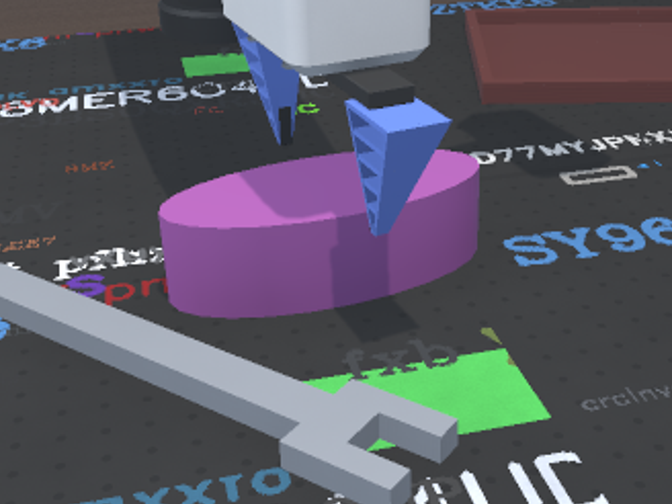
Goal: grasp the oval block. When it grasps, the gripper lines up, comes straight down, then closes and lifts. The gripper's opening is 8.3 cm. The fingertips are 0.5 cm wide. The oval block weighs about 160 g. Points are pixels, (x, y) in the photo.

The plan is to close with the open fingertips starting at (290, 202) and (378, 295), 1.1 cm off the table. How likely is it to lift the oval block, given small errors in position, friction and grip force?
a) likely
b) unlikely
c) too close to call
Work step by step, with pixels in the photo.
Way in: clear.
The fingers overlap it by 2.4 cm from their tips.
Width at the pads: 5.3 cm
Once gripped, the pads press on it head-on.
Weight: about 160 g
Center of mass: (327, 228), 0.1 cm horizontally from the middle of where it's gripped
The pads can hold that.
Answer: a
